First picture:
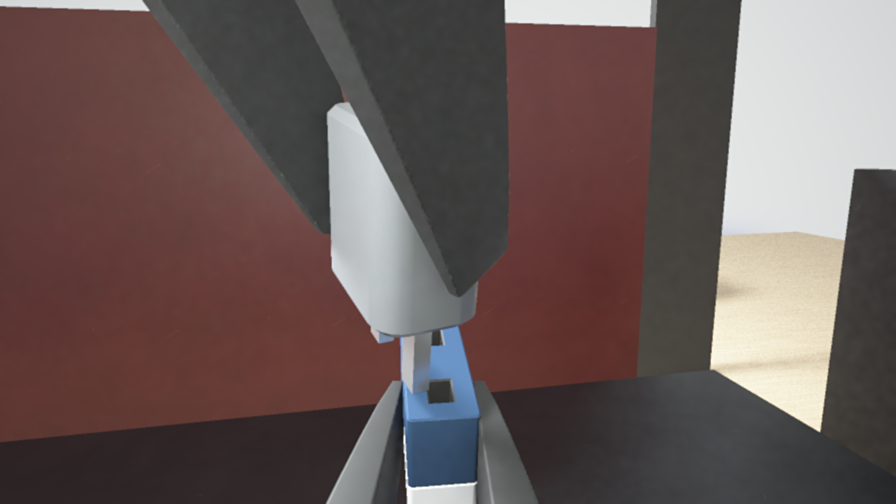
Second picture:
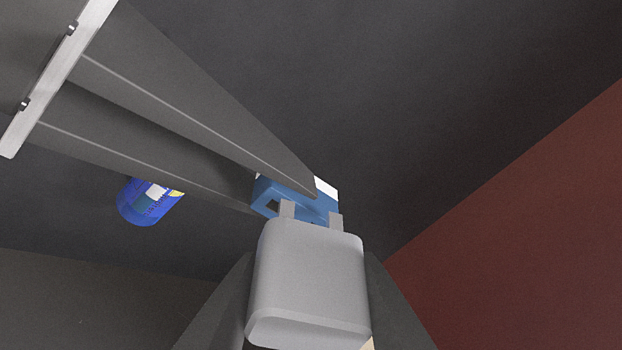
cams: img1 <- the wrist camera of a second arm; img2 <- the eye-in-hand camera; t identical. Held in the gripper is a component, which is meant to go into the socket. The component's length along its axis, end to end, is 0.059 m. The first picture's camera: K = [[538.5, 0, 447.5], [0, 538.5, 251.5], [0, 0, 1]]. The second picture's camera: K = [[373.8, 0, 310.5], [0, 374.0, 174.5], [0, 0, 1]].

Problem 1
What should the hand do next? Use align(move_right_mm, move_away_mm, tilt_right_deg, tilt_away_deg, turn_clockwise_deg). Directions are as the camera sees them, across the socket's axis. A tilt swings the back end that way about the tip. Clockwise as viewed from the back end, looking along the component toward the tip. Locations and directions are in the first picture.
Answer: align(9.3, -0.6, -2, -1, 19)
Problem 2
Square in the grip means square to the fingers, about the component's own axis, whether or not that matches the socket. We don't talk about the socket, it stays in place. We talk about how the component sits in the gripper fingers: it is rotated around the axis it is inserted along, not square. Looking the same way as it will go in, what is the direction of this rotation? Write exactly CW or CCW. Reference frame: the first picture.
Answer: CW
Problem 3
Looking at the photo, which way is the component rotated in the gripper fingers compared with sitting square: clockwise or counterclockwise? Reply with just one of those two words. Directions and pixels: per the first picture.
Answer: clockwise
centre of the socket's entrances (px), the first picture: (435, 361)
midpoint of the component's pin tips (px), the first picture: (397, 359)
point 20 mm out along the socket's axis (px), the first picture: (436, 289)
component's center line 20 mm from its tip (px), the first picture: (399, 286)
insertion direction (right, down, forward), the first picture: [-0.02, 0.91, 0.41]
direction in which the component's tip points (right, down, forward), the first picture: [-0.06, 0.92, 0.39]
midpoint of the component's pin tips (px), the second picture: (310, 208)
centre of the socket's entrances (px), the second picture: (295, 218)
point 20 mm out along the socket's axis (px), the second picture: (293, 253)
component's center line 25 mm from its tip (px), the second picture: (309, 254)
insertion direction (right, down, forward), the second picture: [0.01, -0.61, 0.79]
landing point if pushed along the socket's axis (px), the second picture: (310, 208)
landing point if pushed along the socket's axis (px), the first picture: (397, 360)
